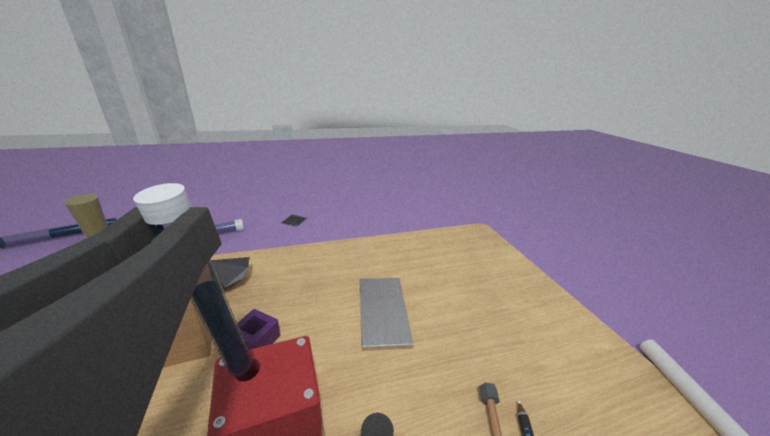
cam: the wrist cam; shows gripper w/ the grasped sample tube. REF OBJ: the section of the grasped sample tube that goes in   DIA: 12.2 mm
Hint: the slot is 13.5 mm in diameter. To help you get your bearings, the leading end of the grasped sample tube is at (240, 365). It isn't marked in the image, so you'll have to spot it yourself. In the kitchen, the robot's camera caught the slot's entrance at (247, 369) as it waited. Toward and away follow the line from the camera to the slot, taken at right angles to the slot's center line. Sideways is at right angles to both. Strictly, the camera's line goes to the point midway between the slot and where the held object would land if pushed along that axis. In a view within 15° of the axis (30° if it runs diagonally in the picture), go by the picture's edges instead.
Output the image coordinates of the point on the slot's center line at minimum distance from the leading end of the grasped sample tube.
(244, 360)
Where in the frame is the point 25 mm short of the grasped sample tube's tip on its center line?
(227, 336)
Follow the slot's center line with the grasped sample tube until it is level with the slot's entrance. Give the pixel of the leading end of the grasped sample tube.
(243, 374)
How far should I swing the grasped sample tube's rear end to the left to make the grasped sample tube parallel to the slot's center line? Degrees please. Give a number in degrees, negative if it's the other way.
-4.0
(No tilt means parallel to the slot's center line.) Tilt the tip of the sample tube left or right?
Left
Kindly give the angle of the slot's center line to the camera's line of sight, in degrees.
33.5°
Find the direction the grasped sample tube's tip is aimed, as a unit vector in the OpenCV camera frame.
[0.00, 0.84, 0.54]
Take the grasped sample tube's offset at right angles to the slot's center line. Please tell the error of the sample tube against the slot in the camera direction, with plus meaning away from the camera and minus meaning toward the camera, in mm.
-2 mm
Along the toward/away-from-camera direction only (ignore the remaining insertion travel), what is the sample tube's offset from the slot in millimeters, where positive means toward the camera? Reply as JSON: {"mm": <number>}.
{"mm": 2}
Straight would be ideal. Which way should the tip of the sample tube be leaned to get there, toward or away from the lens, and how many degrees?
Away from the lens, 3.3°
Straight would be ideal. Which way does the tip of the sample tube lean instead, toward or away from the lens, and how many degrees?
Toward the lens, 3.3°
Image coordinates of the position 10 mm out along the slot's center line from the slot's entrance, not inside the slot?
(244, 359)
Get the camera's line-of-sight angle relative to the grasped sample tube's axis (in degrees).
38.0°
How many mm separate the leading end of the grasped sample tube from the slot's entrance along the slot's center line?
9 mm
